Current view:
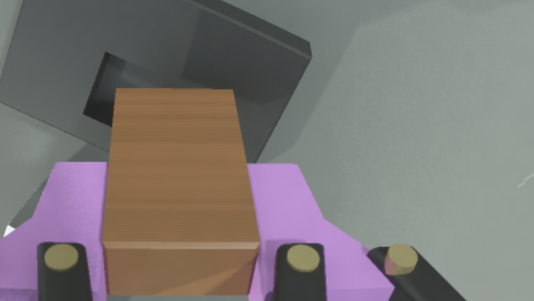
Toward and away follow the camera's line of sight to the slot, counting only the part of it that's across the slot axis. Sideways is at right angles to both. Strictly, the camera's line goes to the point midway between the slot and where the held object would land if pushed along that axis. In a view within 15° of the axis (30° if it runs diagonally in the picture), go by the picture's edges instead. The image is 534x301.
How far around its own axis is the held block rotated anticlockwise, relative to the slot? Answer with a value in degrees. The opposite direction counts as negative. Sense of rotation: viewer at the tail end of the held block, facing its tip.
20
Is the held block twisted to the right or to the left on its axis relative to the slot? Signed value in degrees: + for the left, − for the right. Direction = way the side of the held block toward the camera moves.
20
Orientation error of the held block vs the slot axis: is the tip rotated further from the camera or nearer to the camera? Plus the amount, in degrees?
nearer, 7°
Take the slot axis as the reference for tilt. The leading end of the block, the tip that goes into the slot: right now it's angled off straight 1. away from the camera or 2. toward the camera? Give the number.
2
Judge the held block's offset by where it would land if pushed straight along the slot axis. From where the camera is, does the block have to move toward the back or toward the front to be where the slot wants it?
back
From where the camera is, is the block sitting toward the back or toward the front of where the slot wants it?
front
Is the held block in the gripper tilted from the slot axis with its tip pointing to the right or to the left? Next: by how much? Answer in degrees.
left, 17°
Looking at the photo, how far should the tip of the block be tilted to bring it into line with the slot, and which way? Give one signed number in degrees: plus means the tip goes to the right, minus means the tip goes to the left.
17°
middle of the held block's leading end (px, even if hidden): (173, 112)
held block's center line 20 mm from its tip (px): (176, 178)
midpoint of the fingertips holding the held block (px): (176, 191)
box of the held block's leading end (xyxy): [119, 89, 228, 135]
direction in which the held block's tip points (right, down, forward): [0.01, -0.67, 0.74]
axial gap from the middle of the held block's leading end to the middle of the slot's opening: 9.8 mm
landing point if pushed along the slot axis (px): (181, 97)
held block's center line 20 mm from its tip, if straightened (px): (152, 153)
